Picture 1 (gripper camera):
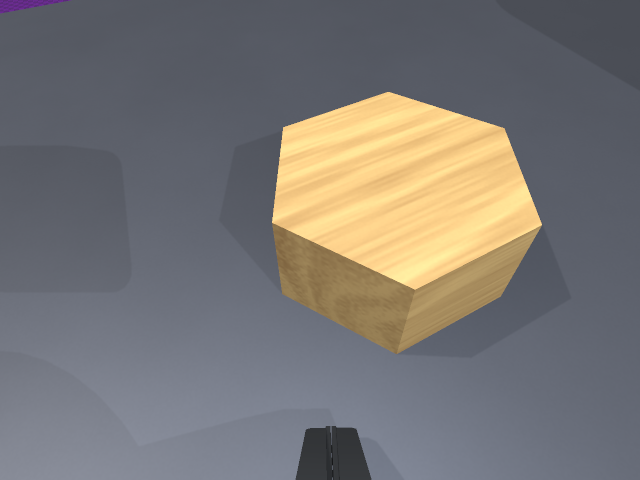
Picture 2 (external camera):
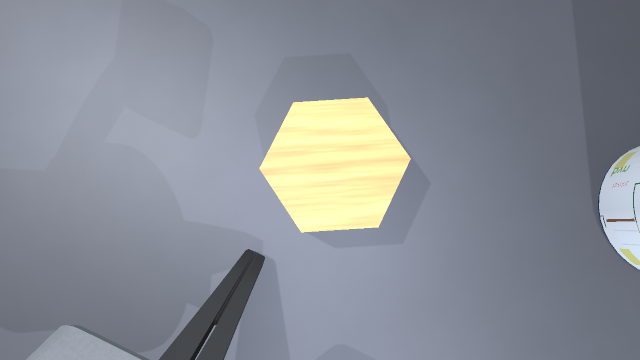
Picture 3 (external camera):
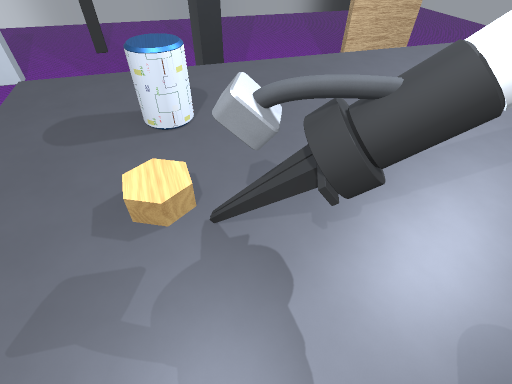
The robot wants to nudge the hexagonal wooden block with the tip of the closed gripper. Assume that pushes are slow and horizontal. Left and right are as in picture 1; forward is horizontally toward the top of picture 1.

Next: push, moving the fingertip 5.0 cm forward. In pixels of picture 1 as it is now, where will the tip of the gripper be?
[327, 259]

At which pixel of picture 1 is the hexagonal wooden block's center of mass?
[392, 212]

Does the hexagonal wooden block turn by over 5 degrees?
Yes

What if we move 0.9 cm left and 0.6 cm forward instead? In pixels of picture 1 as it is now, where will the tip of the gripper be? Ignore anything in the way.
[291, 410]

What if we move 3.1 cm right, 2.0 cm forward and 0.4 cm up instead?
[455, 348]
